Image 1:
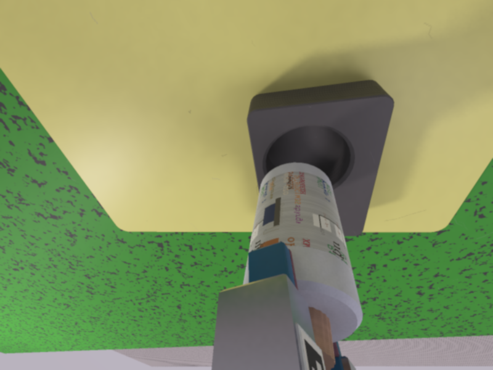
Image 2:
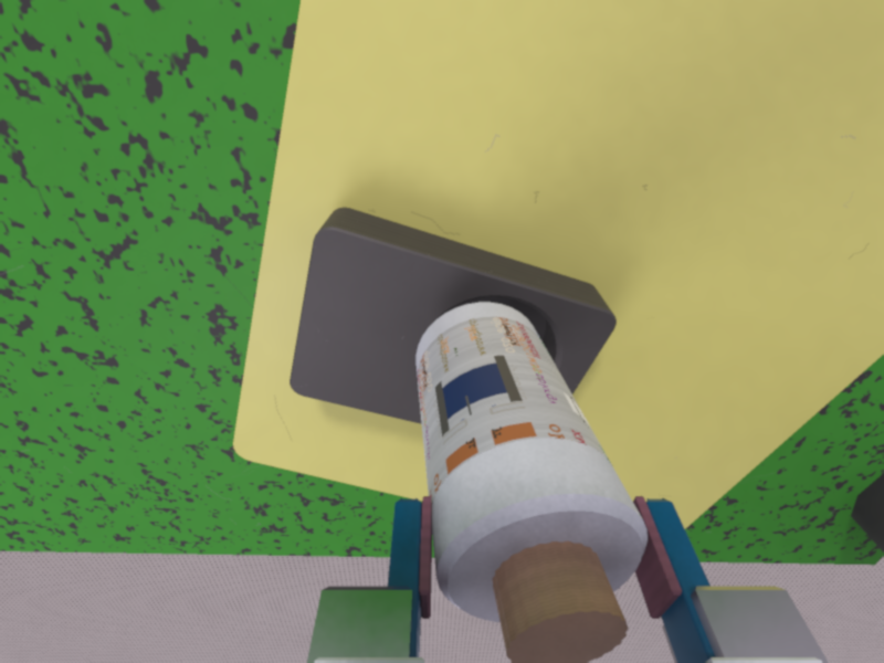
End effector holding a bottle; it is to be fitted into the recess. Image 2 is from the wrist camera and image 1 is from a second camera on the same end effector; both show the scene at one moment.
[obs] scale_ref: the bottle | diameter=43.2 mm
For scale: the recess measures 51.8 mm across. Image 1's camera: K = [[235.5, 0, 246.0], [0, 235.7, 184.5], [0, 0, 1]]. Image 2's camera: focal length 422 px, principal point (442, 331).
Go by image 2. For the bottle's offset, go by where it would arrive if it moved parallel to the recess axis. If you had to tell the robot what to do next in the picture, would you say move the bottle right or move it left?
I'd say move it right.
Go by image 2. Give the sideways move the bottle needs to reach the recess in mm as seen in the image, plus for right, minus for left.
+4.8 mm
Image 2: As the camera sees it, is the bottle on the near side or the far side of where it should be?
the near side
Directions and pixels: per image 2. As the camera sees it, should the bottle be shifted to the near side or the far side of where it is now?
the far side
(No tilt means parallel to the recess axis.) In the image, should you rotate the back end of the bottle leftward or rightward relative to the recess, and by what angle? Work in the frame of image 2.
Leftward, 6°
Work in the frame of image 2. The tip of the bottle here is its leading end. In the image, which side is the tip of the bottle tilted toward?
Left
